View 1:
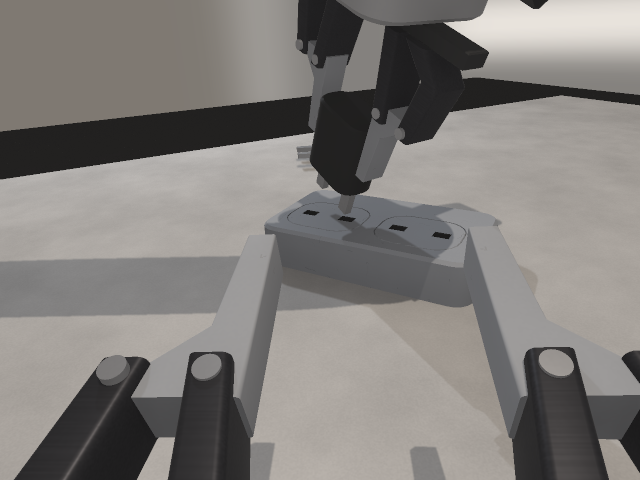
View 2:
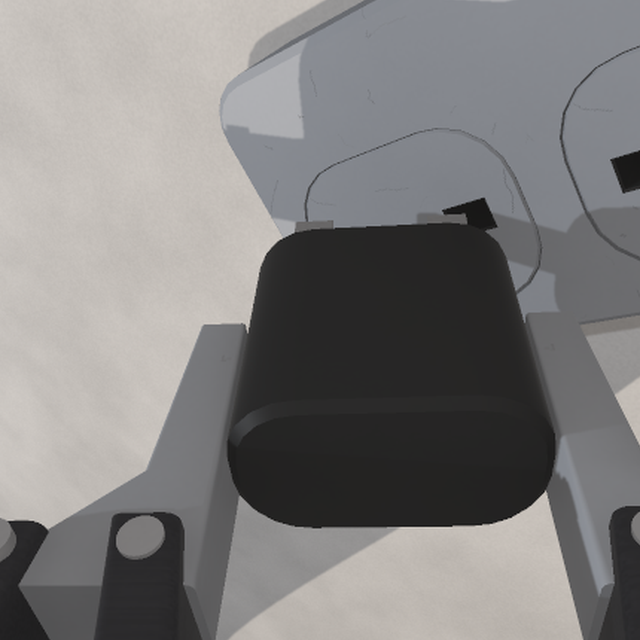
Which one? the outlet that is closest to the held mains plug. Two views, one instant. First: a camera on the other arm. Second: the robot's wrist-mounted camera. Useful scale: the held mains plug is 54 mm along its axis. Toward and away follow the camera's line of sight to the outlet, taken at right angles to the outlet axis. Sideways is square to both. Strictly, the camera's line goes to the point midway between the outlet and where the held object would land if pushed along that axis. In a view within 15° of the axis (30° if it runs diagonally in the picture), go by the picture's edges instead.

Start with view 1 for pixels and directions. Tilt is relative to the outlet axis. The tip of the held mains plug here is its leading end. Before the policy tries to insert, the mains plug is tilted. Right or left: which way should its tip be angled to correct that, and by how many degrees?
Right, 12 degrees
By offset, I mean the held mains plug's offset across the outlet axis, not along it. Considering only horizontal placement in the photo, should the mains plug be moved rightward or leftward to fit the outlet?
It should be moved leftward.
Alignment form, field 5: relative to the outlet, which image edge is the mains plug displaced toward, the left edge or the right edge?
Right edge
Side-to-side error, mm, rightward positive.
2.6 mm
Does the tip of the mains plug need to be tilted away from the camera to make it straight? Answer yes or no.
no
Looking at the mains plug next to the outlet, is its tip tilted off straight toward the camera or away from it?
Its tip is tilted off away from the camera.
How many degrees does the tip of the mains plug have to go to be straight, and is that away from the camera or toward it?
21°, toward the camera
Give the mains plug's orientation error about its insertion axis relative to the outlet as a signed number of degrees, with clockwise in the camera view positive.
27°
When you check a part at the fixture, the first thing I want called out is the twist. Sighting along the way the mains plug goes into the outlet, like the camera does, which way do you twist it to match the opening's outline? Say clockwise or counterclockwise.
counterclockwise
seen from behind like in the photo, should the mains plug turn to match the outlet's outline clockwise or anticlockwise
anticlockwise
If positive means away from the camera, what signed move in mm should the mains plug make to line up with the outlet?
-5.7 mm
